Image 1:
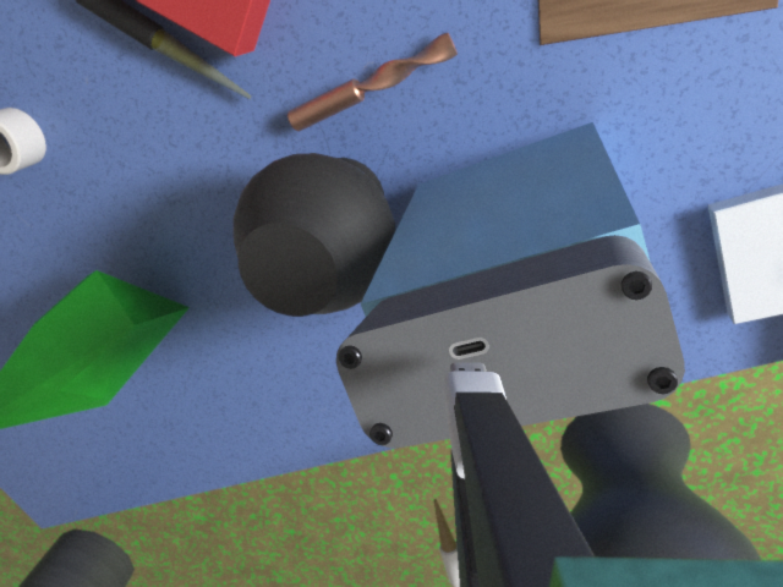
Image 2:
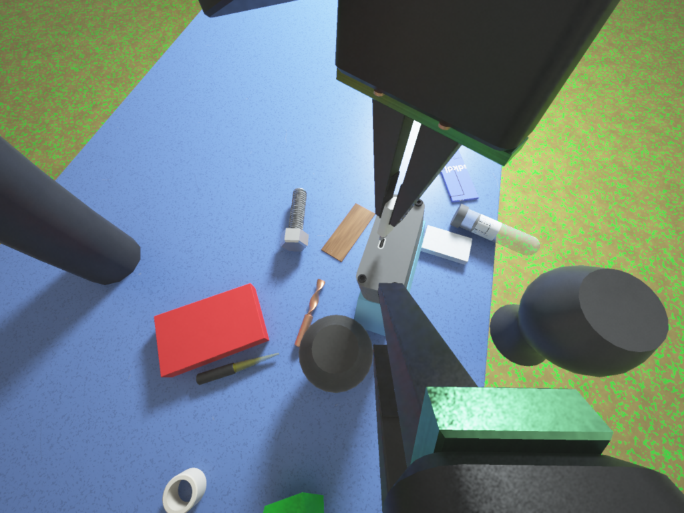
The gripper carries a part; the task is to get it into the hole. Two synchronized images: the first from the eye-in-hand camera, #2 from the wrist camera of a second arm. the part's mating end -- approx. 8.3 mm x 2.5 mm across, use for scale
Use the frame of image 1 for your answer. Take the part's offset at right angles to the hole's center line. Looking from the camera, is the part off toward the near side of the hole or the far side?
Far side
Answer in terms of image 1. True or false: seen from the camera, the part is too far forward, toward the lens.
False
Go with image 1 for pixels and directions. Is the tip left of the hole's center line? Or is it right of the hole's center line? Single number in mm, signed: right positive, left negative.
1.2
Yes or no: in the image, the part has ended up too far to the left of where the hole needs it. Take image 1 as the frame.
No
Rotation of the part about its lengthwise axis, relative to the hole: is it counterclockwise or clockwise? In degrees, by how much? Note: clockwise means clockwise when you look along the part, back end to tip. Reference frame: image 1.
Clockwise, 23.0 deg
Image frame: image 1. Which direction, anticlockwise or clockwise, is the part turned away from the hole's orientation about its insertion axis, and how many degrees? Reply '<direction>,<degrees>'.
clockwise,23.0
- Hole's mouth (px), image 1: (468, 348)
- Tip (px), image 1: (467, 366)
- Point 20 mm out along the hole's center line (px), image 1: (455, 384)
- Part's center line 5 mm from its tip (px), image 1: (470, 378)
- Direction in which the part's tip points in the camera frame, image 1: [0.00, -0.43, 0.90]
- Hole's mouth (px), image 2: (381, 243)
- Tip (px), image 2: (383, 237)
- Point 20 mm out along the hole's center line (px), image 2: (379, 228)
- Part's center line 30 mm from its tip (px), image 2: (392, 207)
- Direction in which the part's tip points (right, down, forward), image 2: [-0.08, 0.57, 0.82]
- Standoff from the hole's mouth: 8.1 mm
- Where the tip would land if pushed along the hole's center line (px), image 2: (383, 242)
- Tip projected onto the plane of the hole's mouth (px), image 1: (472, 352)
